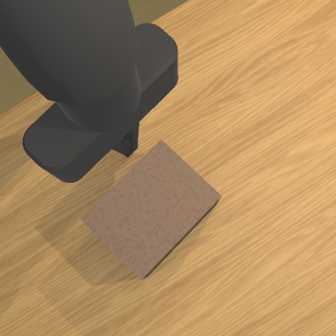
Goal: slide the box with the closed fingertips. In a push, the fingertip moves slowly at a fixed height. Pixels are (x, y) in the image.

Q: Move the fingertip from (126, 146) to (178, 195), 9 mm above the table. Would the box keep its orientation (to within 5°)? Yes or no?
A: No
